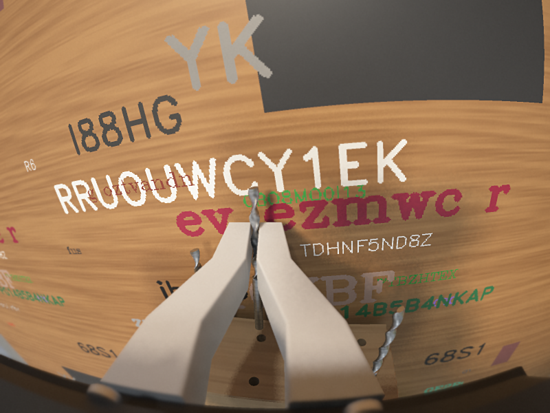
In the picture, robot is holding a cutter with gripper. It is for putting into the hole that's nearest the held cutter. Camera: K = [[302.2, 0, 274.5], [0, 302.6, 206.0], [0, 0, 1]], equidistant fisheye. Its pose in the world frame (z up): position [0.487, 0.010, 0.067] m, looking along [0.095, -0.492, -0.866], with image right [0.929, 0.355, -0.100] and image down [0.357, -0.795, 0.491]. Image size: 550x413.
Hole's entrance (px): (261, 338)
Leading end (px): (259, 327)
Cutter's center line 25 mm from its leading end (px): (256, 278)
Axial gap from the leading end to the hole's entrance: 6.9 mm
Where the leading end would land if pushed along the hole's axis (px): (260, 337)
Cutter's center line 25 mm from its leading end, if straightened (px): (256, 281)
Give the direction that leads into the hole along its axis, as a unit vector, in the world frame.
[0.36, -0.93, 0.00]
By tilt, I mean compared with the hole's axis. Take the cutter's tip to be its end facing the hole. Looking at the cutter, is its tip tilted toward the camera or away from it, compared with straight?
toward
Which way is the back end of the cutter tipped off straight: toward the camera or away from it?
The back end is tipped away from the camera.
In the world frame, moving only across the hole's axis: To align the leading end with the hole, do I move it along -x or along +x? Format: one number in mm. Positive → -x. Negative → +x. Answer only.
-0.5
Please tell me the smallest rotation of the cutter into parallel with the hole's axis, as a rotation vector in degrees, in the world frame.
[3, 1, 0]
